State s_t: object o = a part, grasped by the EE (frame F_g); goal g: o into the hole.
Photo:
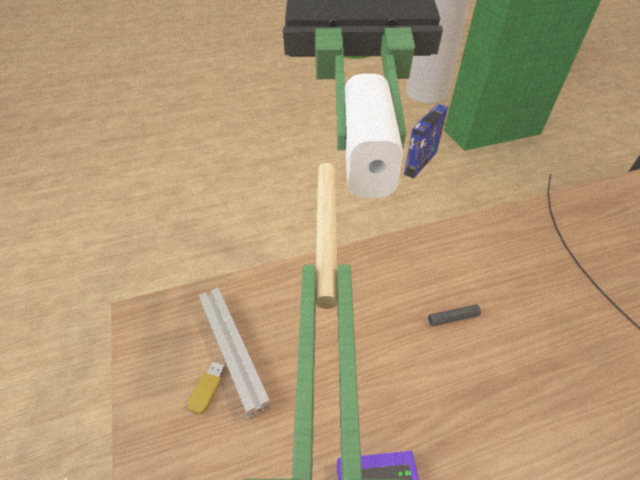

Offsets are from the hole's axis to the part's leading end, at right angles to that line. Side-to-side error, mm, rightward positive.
-21.7 mm

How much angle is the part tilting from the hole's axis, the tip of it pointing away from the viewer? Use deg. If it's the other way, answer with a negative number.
0.0

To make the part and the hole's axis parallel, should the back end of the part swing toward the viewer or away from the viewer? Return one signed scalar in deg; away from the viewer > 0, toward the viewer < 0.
0.0

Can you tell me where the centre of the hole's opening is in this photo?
(377,166)

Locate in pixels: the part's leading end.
(326,169)

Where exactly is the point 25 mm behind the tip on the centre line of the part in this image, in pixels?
(326,208)

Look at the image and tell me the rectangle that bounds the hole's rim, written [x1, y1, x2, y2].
[368, 159, 385, 173]

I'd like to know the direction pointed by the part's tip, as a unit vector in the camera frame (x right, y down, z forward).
[0.01, -0.73, 0.68]

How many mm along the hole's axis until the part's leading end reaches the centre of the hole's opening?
1.8 mm

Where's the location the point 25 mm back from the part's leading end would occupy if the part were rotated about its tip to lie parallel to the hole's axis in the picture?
(326,208)

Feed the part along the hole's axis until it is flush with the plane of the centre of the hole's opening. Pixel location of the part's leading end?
(326,167)

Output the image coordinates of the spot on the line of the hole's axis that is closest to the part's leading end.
(377,169)
